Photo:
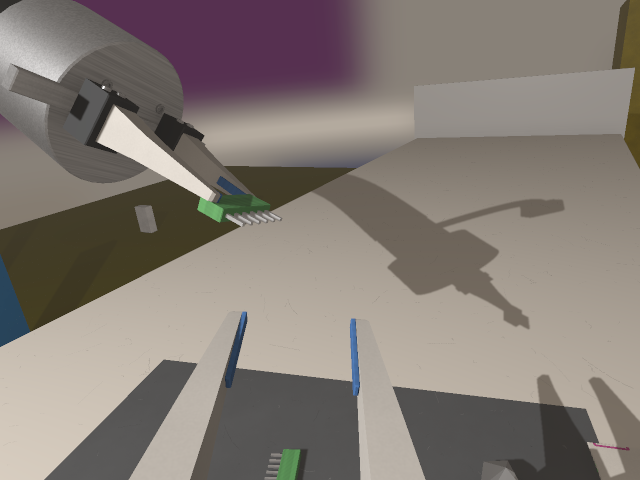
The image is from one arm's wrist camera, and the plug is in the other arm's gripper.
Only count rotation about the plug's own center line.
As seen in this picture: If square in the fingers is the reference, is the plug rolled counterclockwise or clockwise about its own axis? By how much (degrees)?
counterclockwise, 12°
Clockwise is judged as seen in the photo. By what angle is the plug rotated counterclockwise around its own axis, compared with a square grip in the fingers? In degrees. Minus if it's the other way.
+12
